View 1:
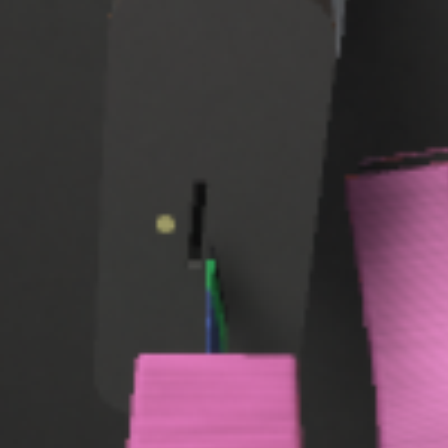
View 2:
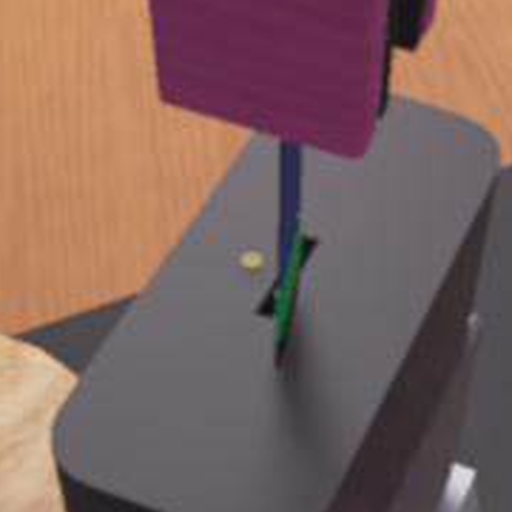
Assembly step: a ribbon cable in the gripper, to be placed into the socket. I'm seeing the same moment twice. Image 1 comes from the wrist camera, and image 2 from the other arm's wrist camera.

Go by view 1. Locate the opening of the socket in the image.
[198, 224]

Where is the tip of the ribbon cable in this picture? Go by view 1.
[217, 275]

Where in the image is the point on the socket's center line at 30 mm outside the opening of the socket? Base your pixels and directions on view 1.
[191, 389]

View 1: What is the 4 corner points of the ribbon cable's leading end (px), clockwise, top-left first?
[208, 239], [212, 239], [226, 309], [222, 309]

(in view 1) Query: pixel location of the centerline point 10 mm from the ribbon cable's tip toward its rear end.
[216, 326]

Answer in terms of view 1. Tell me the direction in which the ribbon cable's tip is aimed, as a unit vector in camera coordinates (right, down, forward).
[-0.02, -0.46, 0.89]

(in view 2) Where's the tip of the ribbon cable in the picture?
[287, 327]

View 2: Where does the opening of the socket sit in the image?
[288, 275]

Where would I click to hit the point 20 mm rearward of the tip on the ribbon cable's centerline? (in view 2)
[291, 166]

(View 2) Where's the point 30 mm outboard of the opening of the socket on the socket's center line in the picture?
[295, 15]

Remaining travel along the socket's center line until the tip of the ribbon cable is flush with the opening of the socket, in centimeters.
0.05 cm

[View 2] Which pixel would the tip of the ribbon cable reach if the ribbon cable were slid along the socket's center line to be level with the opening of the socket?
[287, 331]

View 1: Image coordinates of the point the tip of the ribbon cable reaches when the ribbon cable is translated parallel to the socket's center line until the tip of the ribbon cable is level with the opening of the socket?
[217, 272]

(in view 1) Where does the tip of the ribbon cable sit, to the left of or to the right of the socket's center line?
right

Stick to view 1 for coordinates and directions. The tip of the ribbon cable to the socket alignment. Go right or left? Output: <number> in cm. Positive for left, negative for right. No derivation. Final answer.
0.24

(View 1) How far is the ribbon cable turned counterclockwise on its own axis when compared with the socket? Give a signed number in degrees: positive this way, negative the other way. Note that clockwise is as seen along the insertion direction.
13.3

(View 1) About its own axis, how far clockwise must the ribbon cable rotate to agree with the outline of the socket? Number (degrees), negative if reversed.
13.3

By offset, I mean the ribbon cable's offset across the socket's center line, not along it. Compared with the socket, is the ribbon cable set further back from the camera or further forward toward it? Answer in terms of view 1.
Further back

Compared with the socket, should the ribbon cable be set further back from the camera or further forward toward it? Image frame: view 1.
Further forward
